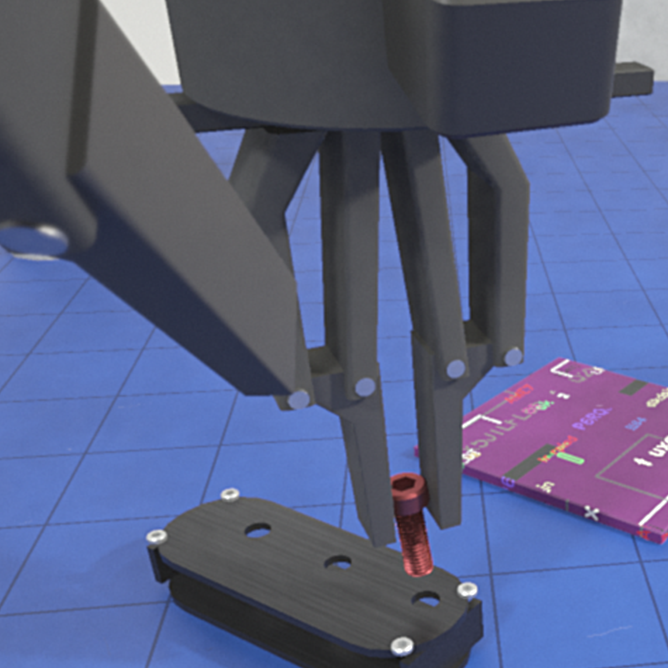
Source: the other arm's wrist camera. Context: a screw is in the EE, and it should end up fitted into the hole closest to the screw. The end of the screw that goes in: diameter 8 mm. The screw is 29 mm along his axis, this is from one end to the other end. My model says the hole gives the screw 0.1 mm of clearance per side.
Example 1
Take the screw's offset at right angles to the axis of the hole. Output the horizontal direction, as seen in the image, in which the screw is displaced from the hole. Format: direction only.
left
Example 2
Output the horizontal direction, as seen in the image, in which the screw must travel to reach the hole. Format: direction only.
right
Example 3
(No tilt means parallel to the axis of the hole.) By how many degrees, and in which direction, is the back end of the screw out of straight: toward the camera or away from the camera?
3°, toward the camera
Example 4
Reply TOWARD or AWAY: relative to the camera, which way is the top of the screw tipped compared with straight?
TOWARD
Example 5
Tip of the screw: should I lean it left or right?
Left.
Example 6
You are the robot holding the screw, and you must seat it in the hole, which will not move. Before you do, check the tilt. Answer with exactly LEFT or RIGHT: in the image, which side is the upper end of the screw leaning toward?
LEFT
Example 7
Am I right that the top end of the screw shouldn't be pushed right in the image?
No
